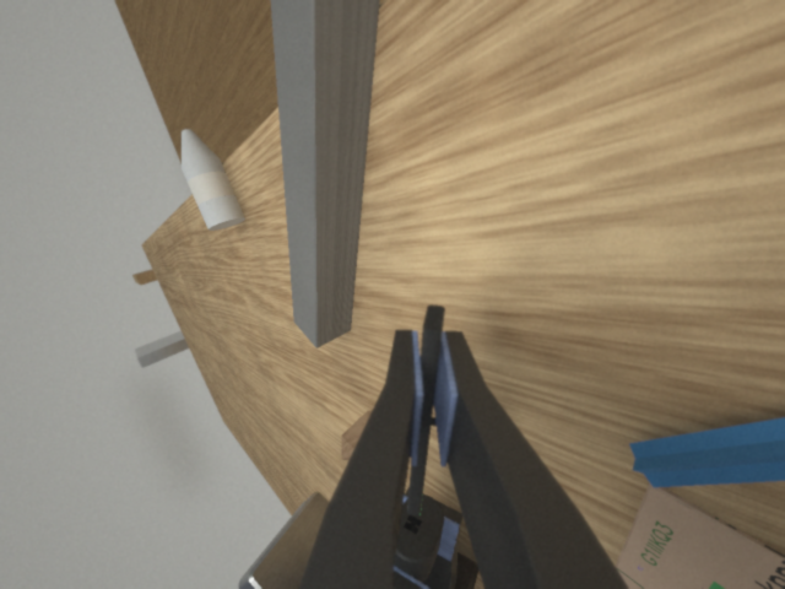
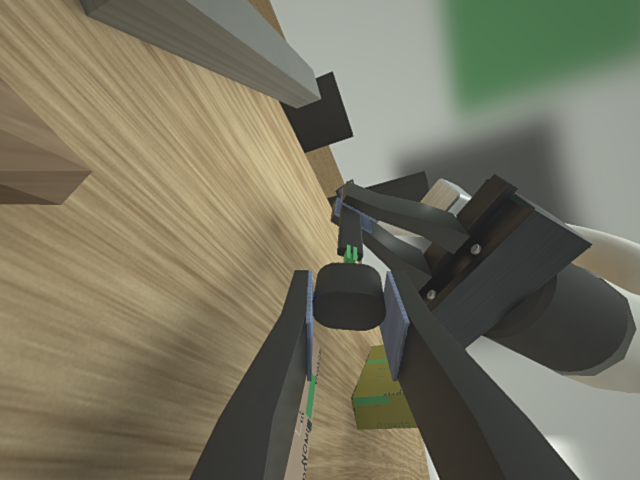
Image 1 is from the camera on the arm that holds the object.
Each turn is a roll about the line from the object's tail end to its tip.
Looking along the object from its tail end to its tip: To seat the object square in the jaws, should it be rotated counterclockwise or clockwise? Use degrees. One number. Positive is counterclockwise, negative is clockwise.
11
